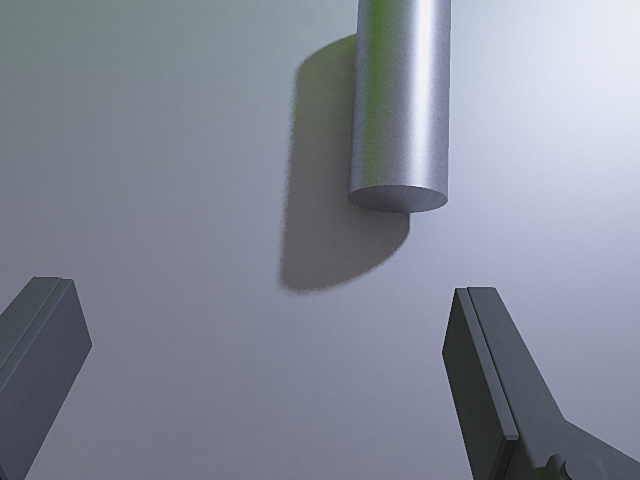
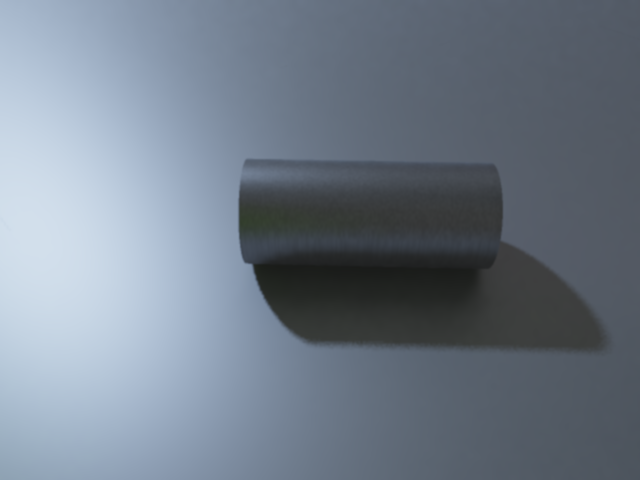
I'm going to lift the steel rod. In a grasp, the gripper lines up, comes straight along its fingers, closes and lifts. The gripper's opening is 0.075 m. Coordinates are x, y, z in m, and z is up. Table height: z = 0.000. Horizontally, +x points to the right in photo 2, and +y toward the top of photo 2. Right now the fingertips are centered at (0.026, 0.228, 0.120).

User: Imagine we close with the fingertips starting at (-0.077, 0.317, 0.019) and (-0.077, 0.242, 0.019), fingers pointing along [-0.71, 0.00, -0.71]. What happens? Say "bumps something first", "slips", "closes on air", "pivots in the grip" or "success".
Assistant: success
